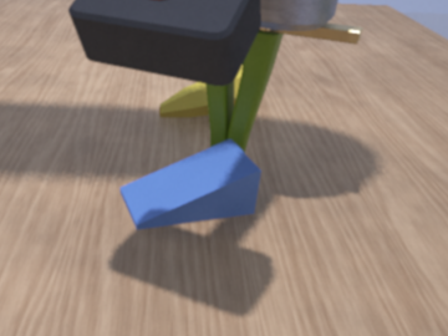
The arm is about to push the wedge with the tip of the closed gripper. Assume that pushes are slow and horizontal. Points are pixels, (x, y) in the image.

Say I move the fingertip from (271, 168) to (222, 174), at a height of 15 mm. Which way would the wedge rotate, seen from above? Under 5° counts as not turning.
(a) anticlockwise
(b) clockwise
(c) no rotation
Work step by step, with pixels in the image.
In the image, it goes mostly left.
The center of mass is at (201, 186). Projected to the push's height, it's at (202, 176).
The push's line passes through the center of mass.
Pushing left, through the center of mass, slides it with almost no turn.
Answer: c
